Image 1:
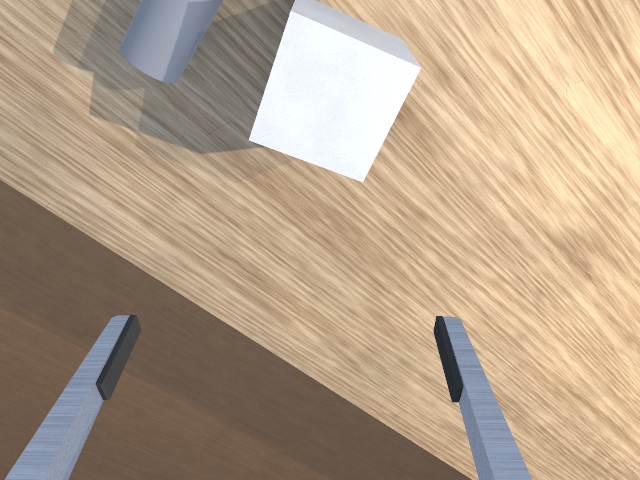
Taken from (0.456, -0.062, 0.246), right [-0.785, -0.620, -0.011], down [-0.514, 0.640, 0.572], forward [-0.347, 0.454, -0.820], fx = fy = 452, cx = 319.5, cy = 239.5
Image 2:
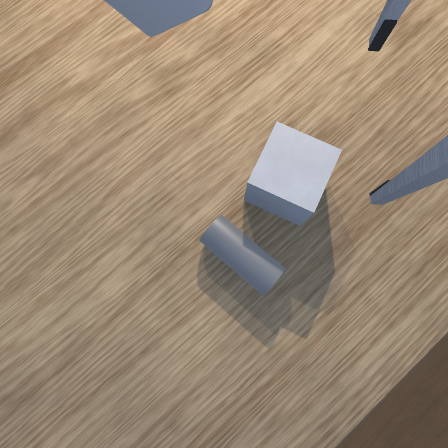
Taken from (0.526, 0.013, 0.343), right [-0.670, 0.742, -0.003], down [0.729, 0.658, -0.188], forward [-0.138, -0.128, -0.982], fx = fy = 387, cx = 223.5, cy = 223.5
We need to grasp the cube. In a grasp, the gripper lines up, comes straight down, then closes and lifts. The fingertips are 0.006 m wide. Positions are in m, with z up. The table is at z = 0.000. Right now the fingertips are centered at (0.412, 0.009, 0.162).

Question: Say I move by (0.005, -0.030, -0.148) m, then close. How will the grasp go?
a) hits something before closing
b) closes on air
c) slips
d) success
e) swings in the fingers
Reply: d
